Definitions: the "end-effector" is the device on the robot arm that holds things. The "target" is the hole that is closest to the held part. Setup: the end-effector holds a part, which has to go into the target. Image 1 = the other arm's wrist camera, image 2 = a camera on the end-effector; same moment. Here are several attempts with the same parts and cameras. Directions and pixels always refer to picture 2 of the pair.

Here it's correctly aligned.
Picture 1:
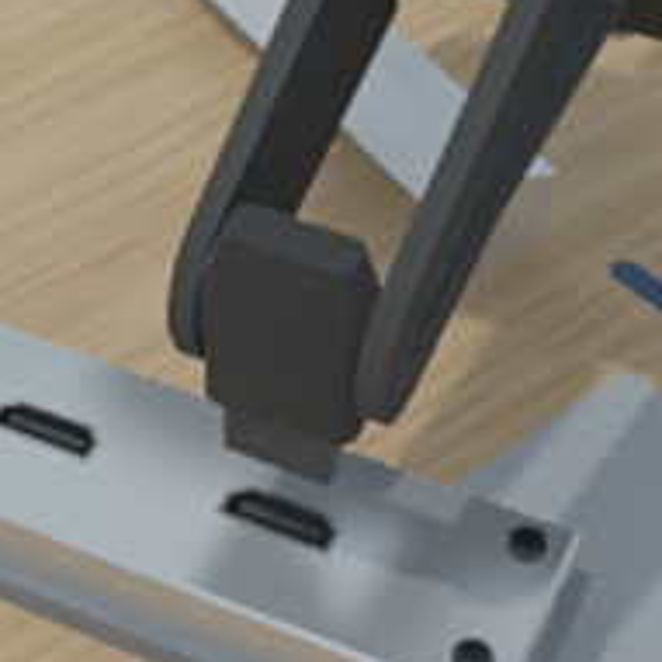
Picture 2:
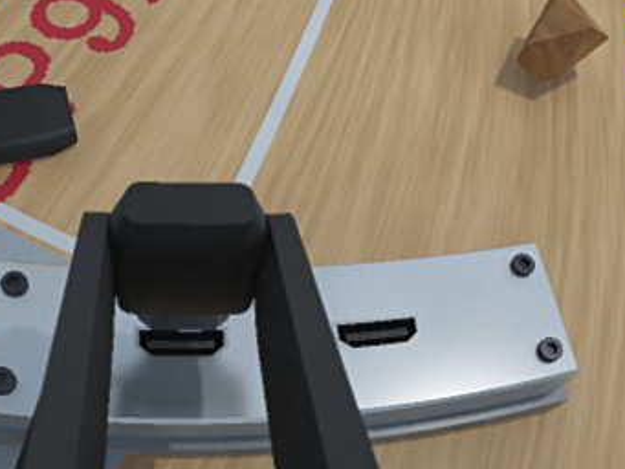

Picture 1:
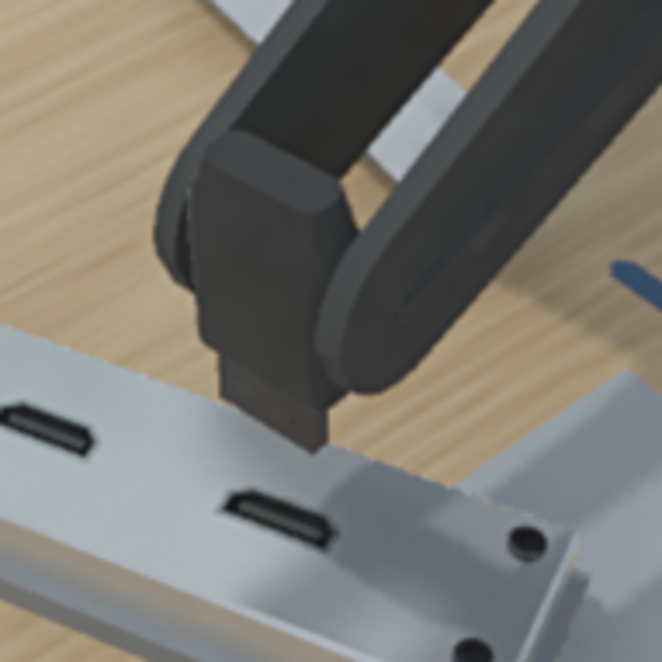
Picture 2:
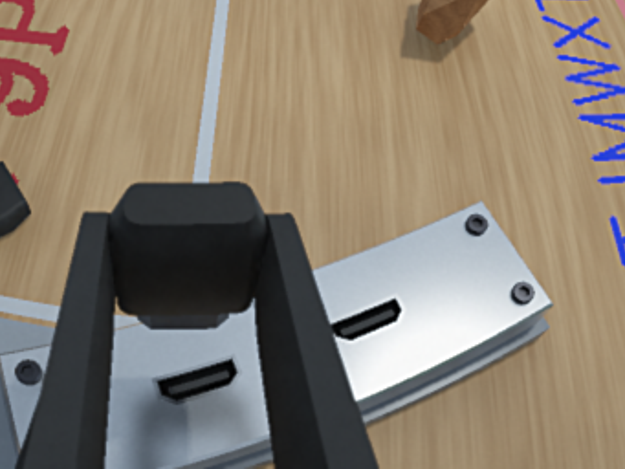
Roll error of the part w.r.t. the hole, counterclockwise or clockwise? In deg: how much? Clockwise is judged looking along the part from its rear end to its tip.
16° clockwise

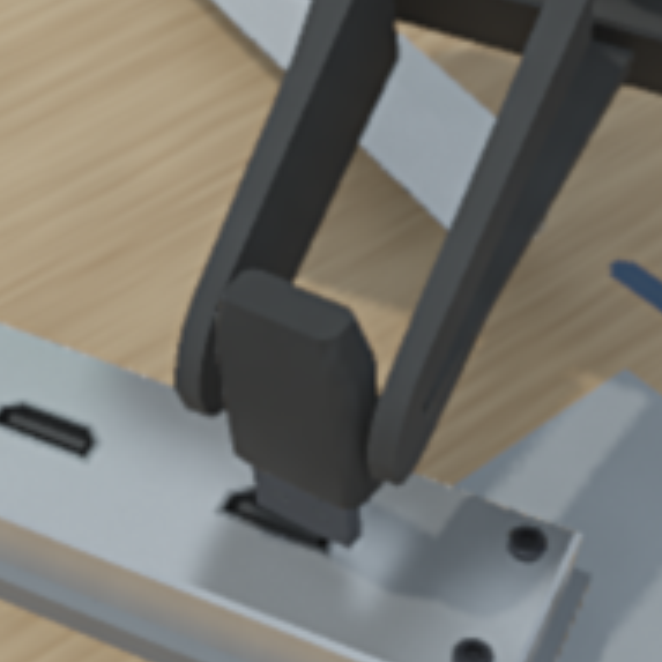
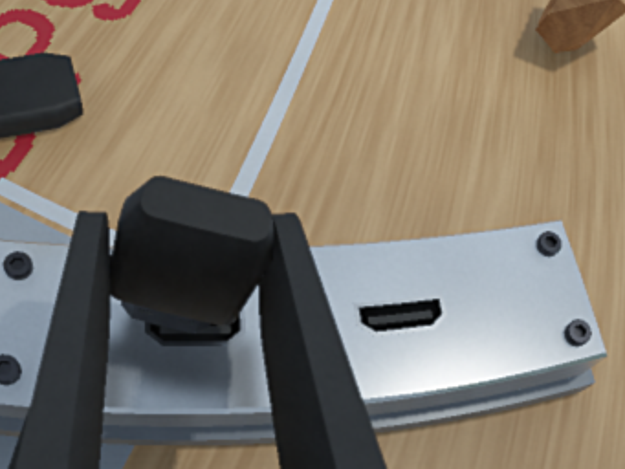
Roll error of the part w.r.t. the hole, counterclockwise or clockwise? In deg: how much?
12° clockwise

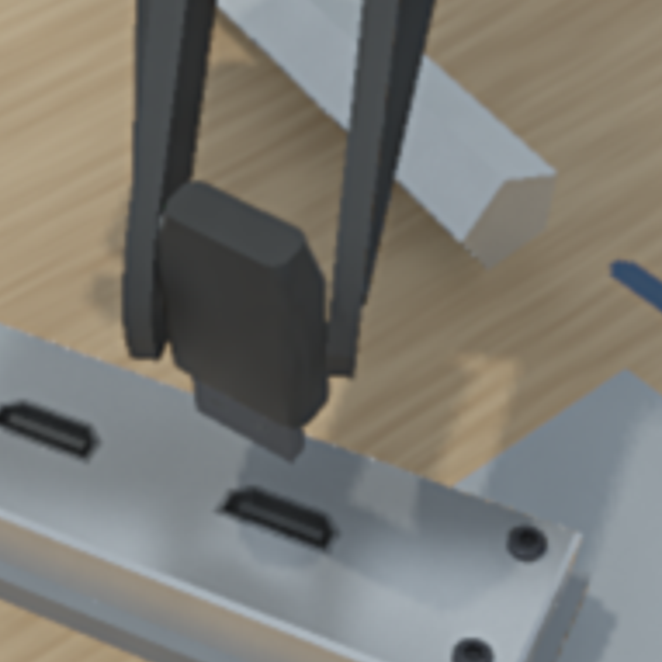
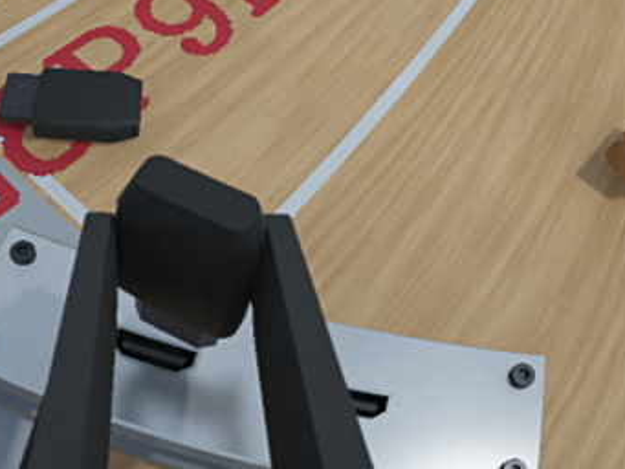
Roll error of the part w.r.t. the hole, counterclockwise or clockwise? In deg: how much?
11° clockwise

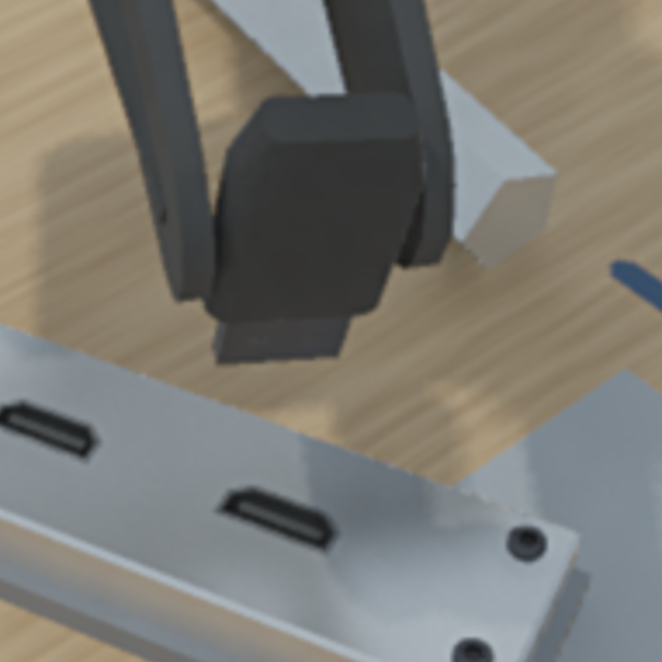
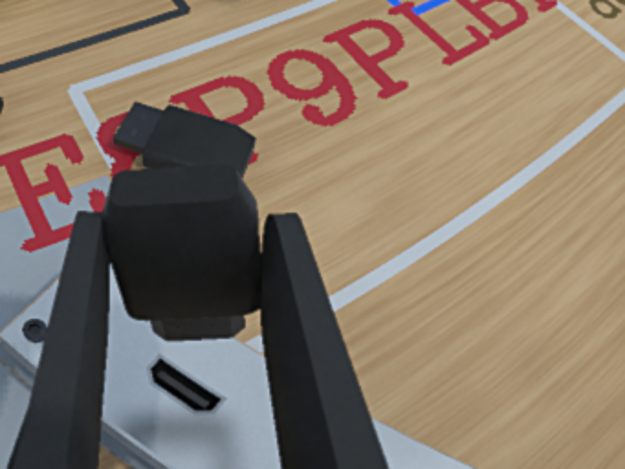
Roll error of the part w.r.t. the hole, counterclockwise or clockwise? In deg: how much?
38° counterclockwise

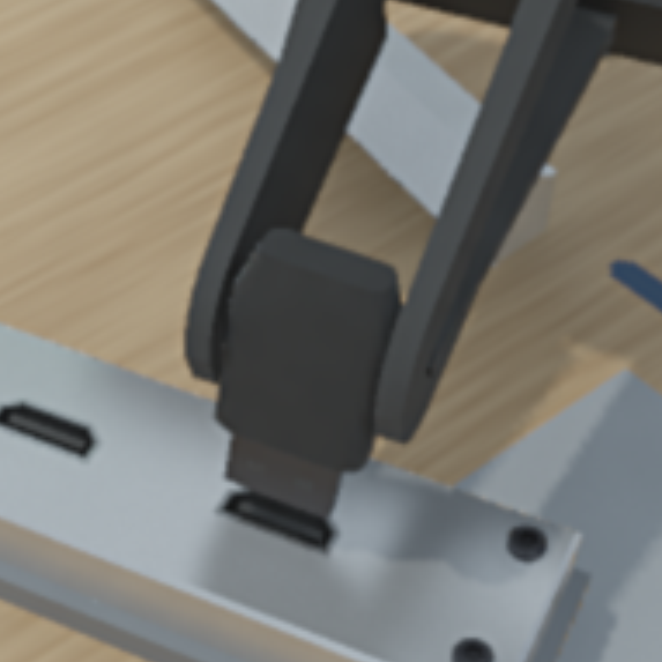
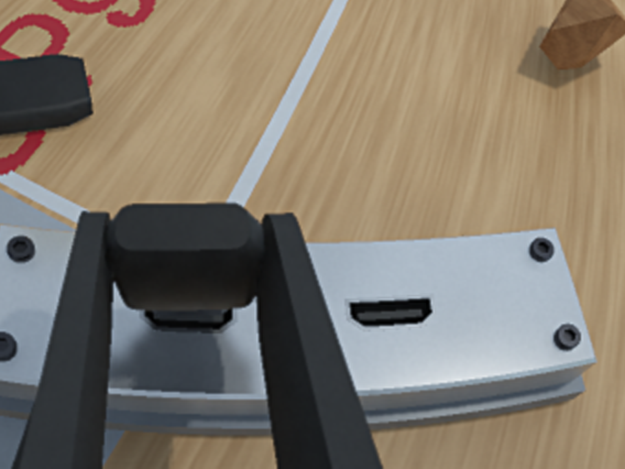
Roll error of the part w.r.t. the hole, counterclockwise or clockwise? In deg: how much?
3° counterclockwise
